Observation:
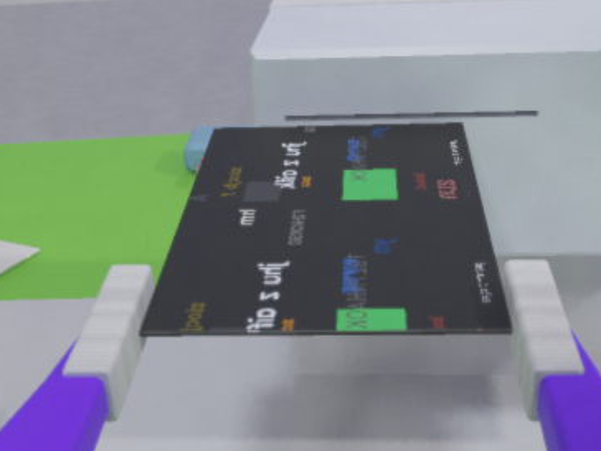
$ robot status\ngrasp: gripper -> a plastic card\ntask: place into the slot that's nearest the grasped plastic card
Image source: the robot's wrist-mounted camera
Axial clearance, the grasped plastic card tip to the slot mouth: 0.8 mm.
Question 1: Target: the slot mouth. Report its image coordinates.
(410, 116)
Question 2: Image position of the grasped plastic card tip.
(337, 126)
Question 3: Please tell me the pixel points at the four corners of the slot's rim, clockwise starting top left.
(289, 115), (533, 110), (533, 116), (289, 121)
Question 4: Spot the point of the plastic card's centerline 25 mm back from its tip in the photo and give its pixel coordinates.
(334, 170)
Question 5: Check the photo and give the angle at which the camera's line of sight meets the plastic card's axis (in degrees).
20
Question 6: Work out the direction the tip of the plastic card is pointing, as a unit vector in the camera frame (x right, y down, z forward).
[0.06, -0.52, 0.85]
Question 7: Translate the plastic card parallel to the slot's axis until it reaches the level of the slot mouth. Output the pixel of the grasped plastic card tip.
(337, 125)
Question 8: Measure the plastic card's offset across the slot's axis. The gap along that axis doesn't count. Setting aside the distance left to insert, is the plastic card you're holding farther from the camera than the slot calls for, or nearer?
Farther
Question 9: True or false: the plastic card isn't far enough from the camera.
False
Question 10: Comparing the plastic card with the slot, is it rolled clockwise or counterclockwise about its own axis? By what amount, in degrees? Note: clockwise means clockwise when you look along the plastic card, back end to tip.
0°
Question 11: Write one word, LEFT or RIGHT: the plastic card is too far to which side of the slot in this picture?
LEFT
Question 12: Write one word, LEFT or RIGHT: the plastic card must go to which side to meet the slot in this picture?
RIGHT
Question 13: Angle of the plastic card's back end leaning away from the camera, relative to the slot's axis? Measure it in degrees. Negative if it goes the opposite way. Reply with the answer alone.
2
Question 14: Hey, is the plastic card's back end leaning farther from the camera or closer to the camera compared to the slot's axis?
Farther
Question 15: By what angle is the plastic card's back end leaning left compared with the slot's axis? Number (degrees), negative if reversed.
-2
